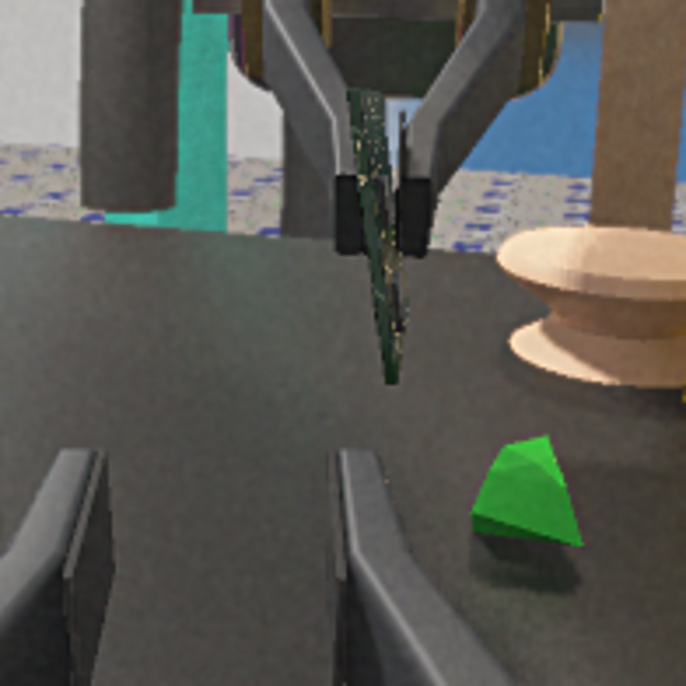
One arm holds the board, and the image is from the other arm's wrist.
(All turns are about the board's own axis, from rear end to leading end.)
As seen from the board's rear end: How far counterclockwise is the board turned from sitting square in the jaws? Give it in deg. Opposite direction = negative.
-10
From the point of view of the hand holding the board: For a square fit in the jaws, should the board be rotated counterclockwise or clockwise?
Counterclockwise
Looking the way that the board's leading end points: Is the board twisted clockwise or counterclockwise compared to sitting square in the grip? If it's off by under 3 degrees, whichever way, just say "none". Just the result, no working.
Clockwise
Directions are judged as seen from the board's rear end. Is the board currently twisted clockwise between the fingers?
Yes
